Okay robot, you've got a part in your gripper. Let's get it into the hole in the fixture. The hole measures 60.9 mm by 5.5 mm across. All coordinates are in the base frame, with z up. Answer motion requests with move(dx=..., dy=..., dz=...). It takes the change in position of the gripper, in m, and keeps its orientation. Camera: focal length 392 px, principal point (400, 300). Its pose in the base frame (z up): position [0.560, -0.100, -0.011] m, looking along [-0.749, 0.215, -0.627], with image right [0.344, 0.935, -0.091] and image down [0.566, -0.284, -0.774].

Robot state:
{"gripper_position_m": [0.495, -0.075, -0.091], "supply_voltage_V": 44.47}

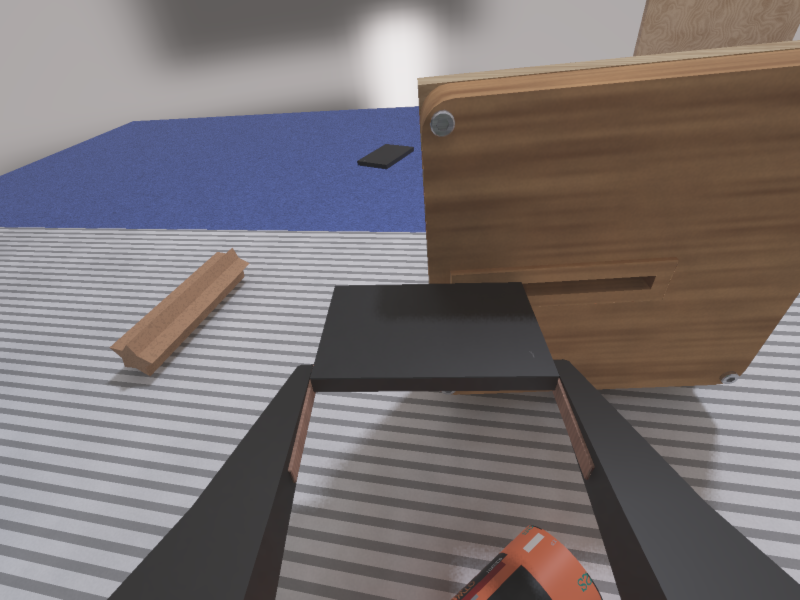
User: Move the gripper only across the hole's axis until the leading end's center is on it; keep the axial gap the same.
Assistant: move(dx=0.016, dy=0.041, dz=-0.005)
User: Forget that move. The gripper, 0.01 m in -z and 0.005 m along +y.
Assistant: move(dx=0.000, dy=0.005, dz=-0.010)
